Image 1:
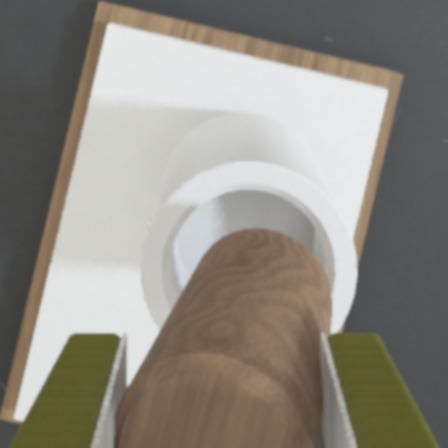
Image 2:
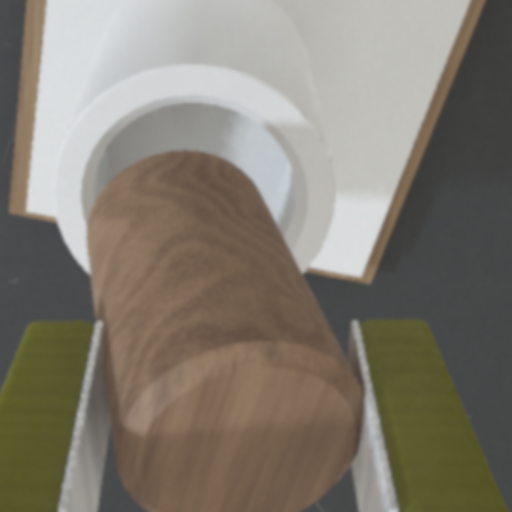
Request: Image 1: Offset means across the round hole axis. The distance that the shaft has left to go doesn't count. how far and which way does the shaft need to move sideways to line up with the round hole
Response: 2.4 mm left
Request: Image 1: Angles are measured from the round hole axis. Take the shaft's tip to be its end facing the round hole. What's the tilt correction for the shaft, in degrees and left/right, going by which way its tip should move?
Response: 11° left
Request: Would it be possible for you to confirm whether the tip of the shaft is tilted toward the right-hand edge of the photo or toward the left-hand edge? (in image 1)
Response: It is tilted toward the right-hand edge.
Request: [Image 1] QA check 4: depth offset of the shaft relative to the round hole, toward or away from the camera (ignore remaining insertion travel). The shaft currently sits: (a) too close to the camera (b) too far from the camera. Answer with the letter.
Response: b
